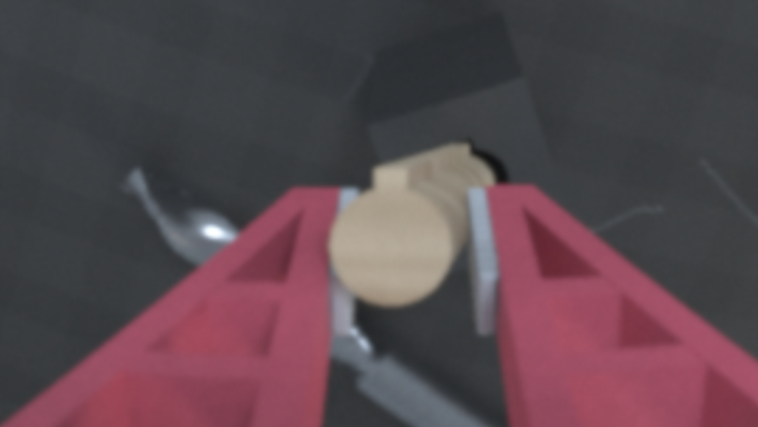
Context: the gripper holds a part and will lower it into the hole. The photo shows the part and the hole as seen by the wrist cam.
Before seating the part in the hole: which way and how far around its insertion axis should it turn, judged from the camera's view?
counterclockwise 17°
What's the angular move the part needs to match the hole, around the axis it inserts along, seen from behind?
17 degrees counterclockwise
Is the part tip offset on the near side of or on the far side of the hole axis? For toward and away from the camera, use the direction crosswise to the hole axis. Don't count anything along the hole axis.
Near side
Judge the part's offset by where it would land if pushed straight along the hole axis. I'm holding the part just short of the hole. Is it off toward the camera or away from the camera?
It's off toward the camera.
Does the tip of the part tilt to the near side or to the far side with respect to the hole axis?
Far side
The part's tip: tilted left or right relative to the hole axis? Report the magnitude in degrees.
Right, 4 degrees
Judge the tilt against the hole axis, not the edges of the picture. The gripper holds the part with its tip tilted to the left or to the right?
The tip is tilted to the right.
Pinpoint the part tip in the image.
[460, 187]
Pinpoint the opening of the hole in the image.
[473, 182]
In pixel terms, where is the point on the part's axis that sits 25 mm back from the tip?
[446, 198]
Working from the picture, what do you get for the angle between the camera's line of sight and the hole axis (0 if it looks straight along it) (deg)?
22 degrees
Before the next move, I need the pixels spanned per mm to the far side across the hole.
6.0
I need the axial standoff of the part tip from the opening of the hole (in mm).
5.4 mm
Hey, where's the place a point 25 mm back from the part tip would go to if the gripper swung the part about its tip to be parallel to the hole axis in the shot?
[469, 259]
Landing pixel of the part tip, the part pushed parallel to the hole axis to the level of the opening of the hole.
[459, 173]
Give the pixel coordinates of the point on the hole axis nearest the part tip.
[475, 195]
